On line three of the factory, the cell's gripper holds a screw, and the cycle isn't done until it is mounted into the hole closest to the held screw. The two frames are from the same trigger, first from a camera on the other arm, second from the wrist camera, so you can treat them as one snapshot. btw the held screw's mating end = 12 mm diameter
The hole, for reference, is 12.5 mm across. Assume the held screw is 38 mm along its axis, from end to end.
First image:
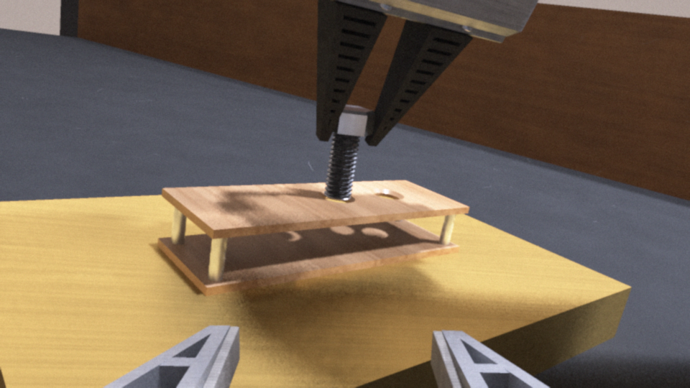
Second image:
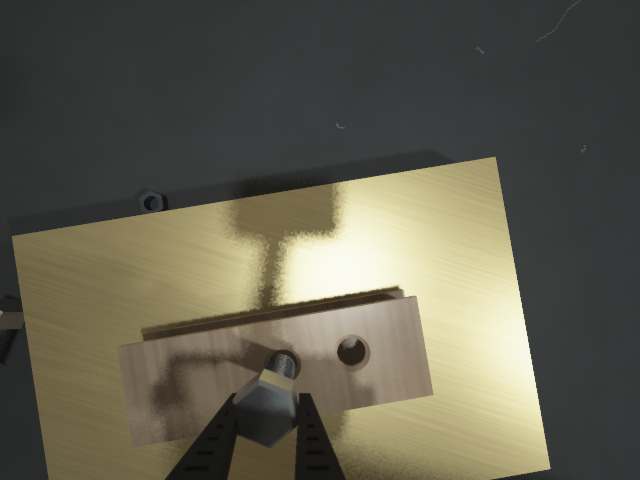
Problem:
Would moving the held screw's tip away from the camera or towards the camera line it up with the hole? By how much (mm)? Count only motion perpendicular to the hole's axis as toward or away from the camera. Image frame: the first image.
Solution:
1 mm away

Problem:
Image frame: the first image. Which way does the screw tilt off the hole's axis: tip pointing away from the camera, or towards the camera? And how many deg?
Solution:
1 degree away

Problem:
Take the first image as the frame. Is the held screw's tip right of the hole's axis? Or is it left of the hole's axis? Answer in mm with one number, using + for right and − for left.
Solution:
0

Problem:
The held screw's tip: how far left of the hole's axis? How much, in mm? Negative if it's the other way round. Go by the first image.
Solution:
0
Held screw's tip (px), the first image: (337, 196)
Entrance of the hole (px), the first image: (336, 196)
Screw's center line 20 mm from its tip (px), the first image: (344, 150)
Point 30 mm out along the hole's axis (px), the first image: (349, 127)
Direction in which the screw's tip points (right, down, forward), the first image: [-0.14, 0.95, 0.28]
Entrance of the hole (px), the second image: (282, 365)
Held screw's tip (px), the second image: (281, 367)
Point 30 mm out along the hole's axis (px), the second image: (272, 399)
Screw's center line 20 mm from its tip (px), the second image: (273, 388)
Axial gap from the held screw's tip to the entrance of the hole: 0 mm
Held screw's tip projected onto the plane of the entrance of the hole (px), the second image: (281, 367)
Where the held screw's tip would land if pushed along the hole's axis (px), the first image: (337, 197)
